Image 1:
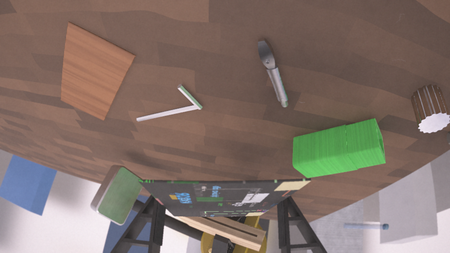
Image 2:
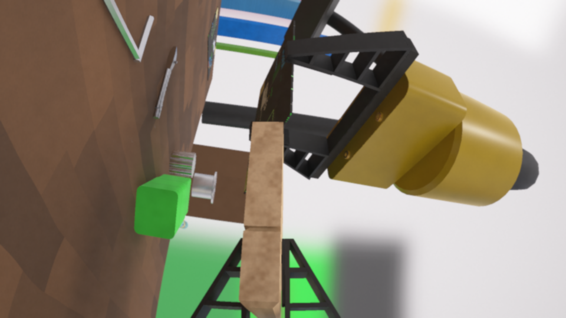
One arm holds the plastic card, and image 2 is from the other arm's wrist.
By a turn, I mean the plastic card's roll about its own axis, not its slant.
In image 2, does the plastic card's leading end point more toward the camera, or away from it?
Toward

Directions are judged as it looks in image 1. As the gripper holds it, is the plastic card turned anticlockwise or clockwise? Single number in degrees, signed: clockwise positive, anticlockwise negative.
-2

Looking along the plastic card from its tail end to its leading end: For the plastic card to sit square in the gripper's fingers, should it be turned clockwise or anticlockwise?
Clockwise
